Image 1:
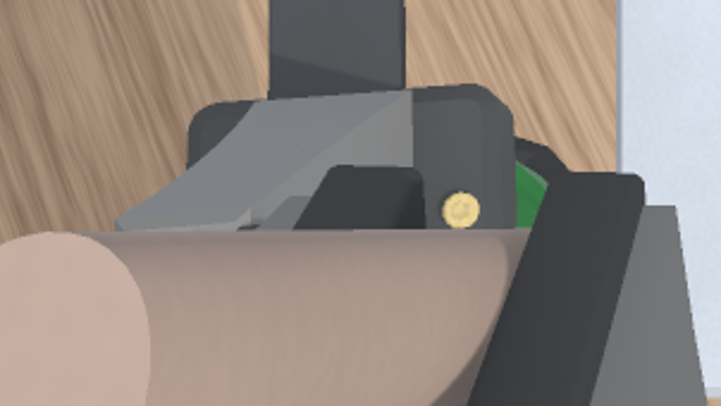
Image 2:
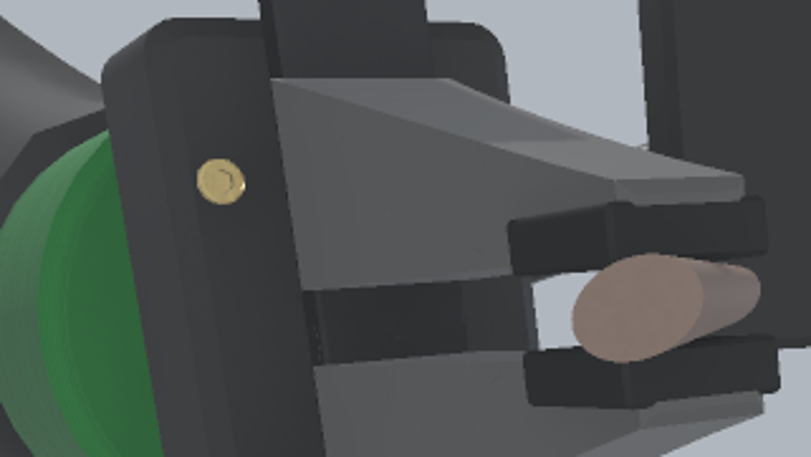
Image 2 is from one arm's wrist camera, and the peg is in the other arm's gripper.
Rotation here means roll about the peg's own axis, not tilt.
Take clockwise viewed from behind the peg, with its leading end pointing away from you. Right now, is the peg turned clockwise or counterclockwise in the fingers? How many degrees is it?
Clockwise, 20 degrees
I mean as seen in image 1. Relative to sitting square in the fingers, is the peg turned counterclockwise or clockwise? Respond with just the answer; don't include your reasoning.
Clockwise
